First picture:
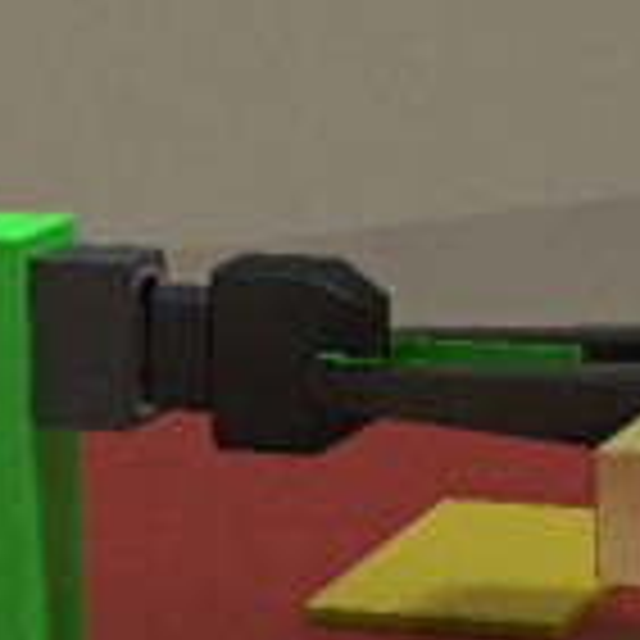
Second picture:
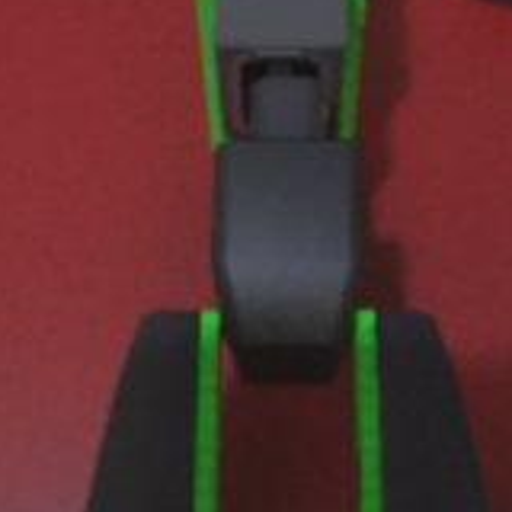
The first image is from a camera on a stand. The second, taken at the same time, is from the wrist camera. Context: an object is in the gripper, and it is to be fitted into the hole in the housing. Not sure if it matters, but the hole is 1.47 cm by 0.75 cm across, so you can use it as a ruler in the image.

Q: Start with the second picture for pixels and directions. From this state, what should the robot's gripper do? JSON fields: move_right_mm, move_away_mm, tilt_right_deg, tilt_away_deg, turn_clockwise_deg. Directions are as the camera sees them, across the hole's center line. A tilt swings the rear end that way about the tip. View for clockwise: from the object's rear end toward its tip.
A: {"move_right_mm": -0.7, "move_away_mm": -0.9, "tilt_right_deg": 0, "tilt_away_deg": 0, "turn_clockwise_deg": 0}
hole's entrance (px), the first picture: (148, 339)
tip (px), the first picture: (161, 346)
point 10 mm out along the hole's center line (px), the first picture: (232, 344)
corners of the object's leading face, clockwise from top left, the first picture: (150, 290), (171, 280), (173, 402), (152, 413)
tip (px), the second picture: (288, 111)
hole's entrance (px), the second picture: (280, 96)
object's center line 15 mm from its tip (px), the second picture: (288, 253)
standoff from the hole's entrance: 1 mm
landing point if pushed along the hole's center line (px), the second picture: (288, 100)
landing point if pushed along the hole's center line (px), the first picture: (151, 345)
